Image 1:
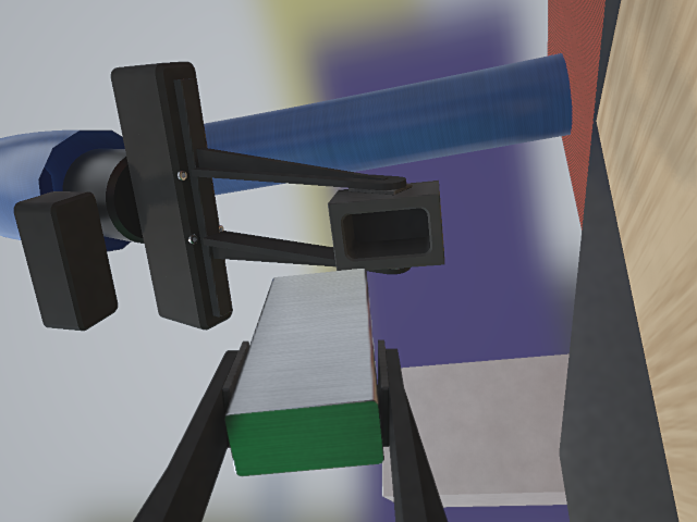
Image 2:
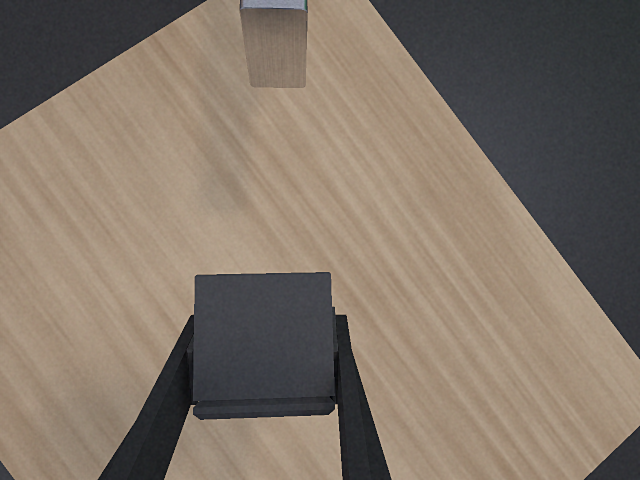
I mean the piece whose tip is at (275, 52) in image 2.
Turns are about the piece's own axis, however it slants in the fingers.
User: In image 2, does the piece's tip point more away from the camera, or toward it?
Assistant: Toward
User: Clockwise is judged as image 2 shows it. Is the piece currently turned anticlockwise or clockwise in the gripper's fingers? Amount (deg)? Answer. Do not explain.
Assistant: Clockwise, 5°
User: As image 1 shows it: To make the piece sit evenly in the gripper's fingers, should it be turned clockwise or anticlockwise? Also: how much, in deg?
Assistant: Clockwise, 5°
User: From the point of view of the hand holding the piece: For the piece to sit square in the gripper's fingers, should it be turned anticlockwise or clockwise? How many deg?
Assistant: Clockwise, 5°
